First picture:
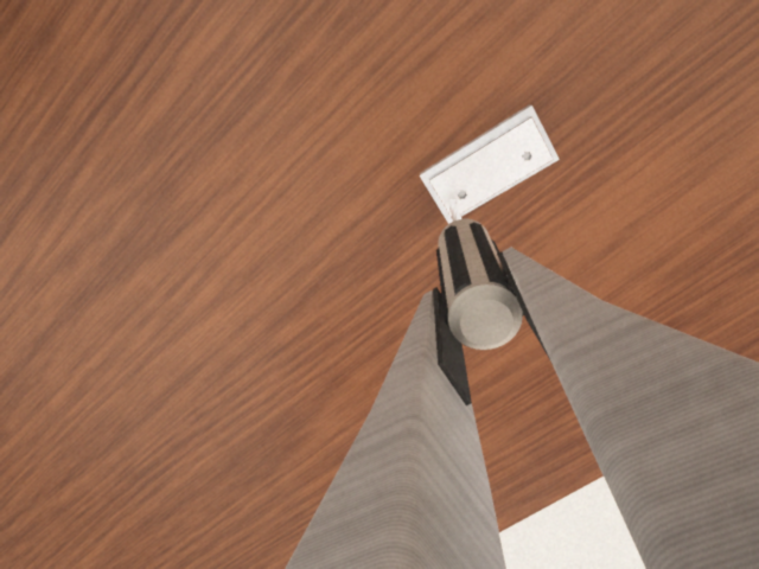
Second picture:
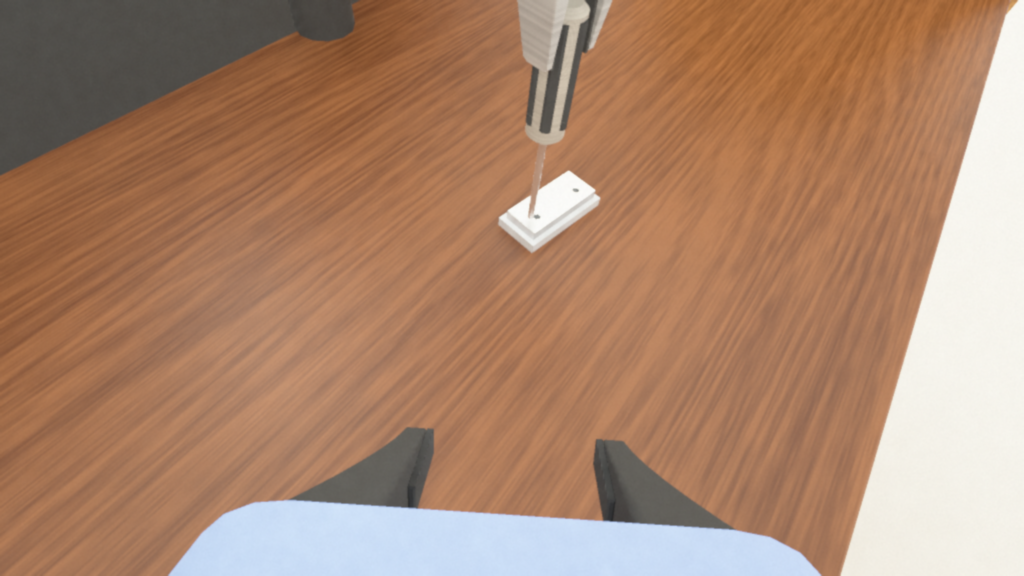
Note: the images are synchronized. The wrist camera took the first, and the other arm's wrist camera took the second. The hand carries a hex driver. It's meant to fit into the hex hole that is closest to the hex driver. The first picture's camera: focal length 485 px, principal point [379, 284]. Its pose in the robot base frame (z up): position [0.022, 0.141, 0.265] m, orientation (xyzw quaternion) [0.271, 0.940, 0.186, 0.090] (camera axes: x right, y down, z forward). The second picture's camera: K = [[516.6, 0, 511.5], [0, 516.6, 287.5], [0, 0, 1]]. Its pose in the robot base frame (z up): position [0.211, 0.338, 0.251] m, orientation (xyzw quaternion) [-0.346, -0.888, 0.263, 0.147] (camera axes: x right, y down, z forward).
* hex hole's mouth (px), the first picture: [462, 194]
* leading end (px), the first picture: [452, 202]
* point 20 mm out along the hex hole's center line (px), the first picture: [465, 204]
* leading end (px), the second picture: [530, 217]
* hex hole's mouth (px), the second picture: [536, 216]
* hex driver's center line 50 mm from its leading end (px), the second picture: [541, 153]
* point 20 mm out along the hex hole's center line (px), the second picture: [540, 193]
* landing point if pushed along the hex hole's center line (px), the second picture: [529, 220]
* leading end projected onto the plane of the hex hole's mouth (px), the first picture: [451, 200]
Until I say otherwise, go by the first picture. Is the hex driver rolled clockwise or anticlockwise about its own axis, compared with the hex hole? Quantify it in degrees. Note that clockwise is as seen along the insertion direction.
Can't tell exactly from this view: somewhere between 26° clockwise and 9° anticlockwise. I'd look again from closer, or from another side.
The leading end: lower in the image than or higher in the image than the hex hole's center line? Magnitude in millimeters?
lower, 3 mm
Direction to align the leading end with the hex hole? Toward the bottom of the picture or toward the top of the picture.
up
